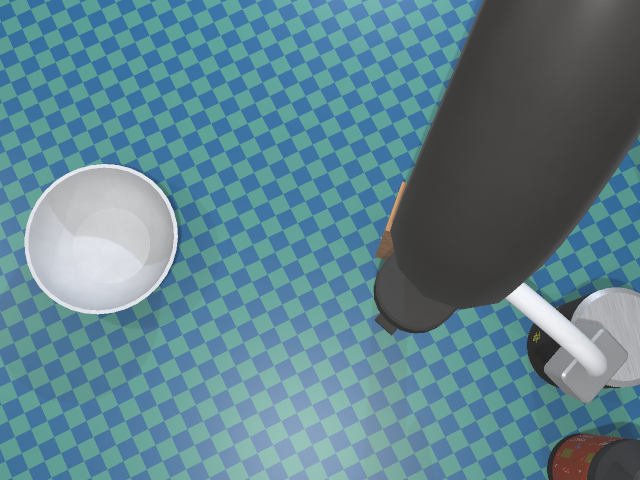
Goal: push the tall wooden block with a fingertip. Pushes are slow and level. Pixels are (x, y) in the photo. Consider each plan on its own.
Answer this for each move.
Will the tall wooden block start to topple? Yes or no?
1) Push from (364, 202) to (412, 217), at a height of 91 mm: Yes
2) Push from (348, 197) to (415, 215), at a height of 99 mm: Yes
